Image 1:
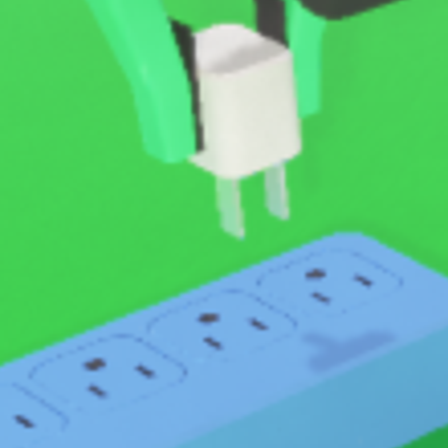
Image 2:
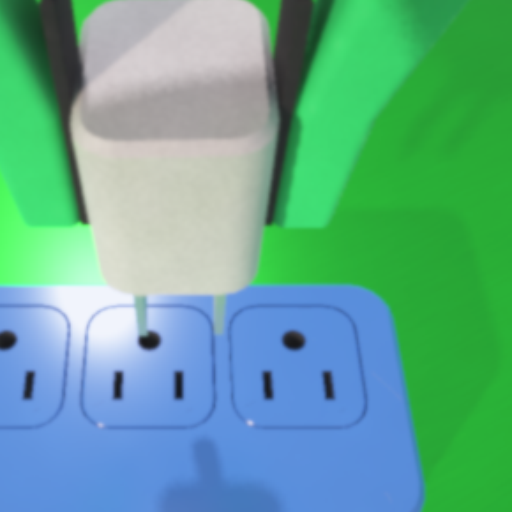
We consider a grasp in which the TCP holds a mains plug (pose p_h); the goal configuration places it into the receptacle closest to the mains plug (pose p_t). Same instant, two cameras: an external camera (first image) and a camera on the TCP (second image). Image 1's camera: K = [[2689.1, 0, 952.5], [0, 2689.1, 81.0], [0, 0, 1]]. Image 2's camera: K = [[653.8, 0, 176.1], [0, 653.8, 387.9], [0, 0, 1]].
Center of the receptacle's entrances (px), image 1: (223, 326)
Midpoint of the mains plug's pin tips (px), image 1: (243, 217)
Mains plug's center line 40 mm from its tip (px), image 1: (226, 65)
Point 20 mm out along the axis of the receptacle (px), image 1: (216, 253)
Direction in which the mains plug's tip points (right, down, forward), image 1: [-0.01, 0.91, 0.42]
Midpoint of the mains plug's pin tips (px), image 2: (180, 295)
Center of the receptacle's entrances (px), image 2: (148, 363)
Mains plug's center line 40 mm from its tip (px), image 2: (175, 95)
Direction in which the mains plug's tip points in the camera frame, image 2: [0.02, 0.47, 0.88]
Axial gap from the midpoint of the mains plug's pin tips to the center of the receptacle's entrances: 28.2 mm
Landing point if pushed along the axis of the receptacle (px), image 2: (179, 375)
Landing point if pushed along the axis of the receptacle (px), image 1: (252, 320)
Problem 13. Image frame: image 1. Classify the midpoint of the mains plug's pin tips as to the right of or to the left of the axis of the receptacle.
Right
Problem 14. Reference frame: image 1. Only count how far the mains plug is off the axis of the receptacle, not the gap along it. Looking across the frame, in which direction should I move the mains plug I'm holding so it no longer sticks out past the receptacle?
To the left.
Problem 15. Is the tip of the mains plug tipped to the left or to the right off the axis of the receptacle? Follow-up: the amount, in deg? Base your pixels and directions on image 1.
Right, 1°
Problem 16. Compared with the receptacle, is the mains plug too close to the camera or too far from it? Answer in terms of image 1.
Too far
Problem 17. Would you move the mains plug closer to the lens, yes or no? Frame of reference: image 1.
Yes
